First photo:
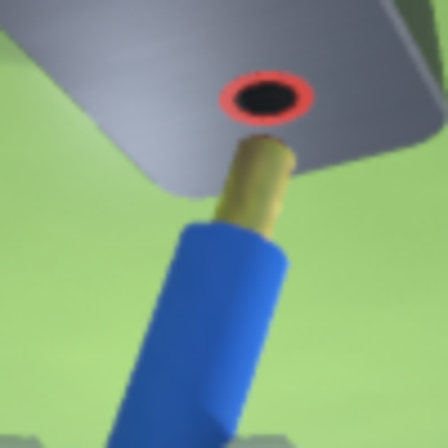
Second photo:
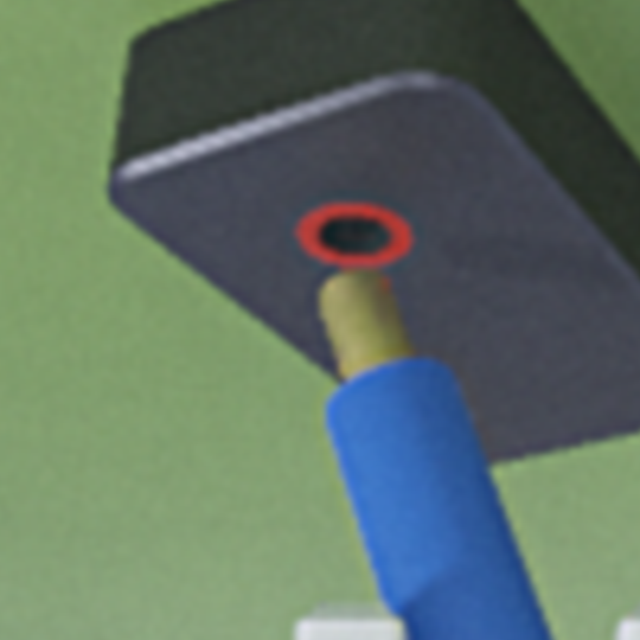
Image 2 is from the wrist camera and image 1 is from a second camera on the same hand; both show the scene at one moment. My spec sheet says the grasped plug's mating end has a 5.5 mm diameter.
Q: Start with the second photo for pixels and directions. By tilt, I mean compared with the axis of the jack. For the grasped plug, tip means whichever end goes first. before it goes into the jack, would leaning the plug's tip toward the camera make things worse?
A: no
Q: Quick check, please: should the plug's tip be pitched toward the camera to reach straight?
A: Yes
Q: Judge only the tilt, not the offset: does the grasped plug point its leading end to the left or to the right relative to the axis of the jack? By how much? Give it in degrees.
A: 18° left
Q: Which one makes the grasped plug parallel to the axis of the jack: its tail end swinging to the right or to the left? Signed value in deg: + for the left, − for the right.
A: +18
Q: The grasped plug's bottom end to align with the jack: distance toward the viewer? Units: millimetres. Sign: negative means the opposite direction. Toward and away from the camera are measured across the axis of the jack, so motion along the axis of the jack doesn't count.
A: -0.6
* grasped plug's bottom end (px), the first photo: (268, 145)
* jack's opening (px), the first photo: (266, 98)
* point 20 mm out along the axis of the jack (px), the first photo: (278, 291)
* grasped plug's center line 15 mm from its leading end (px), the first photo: (221, 289)
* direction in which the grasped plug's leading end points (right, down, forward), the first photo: [0.32, -0.86, 0.41]
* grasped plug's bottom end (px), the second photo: (351, 283)
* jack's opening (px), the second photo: (354, 235)
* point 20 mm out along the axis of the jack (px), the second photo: (341, 468)
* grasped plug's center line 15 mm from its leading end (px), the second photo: (407, 445)
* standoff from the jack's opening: 4.8 mm
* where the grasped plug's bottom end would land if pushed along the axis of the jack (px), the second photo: (354, 231)
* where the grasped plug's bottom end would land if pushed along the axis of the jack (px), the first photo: (265, 102)
